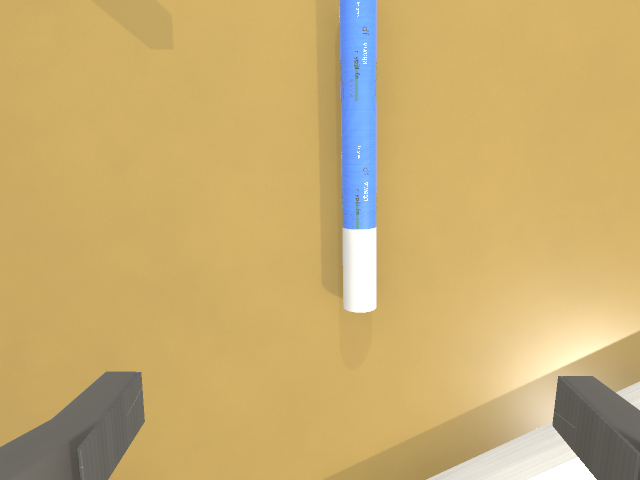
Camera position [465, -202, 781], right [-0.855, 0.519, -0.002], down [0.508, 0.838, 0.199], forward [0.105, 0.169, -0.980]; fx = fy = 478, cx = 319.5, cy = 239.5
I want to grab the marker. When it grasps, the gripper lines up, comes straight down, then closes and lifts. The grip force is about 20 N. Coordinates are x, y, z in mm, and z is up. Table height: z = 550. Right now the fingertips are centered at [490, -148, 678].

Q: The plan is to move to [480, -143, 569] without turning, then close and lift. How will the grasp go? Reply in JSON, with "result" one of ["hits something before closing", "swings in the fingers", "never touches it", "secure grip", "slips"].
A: {"result": "never touches it"}

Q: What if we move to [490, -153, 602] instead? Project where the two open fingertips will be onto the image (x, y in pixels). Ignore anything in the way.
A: [207, 286] and [455, 288]

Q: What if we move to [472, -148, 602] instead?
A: [251, 273] and [501, 275]

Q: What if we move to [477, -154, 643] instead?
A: [211, 301] and [530, 304]

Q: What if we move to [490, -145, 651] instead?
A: [183, 357] and [514, 360]

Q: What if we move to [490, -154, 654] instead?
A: [162, 337] and [503, 340]

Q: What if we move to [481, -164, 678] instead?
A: [135, 326] and [559, 330]

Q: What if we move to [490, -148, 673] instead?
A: [151, 385] and [544, 389]
